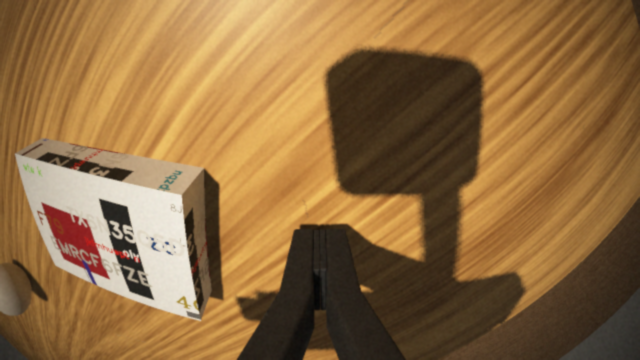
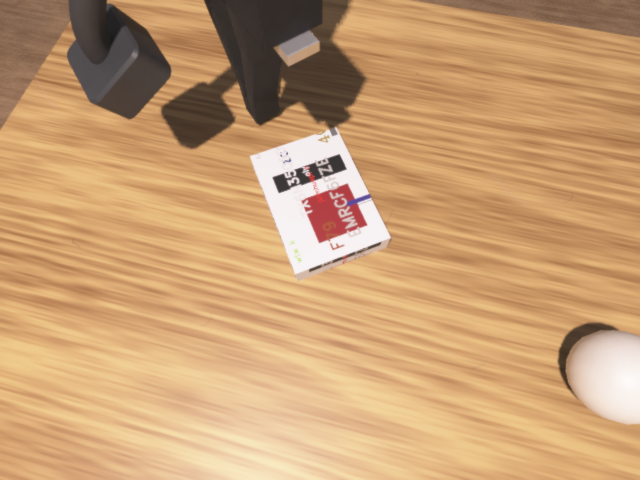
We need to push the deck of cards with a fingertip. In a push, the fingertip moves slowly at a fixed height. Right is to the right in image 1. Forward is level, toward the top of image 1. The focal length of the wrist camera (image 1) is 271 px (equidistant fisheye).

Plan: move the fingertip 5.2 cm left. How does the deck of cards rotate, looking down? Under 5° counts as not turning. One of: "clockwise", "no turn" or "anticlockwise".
no turn
